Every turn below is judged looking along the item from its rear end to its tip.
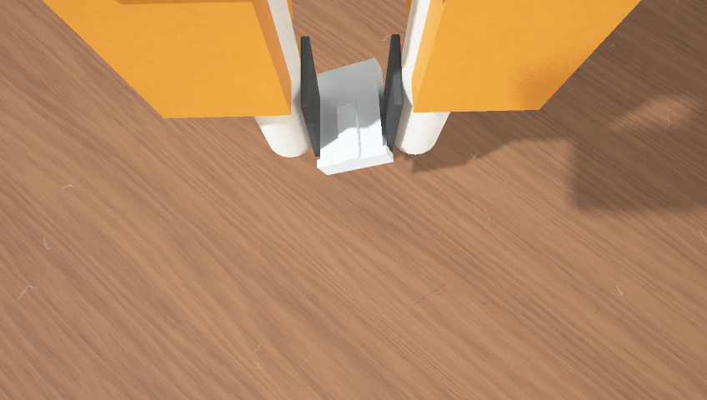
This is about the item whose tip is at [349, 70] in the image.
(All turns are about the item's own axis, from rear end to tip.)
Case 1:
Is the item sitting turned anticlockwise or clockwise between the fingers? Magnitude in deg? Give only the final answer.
Anticlockwise, 21 deg

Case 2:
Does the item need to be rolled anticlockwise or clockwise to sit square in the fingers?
Clockwise
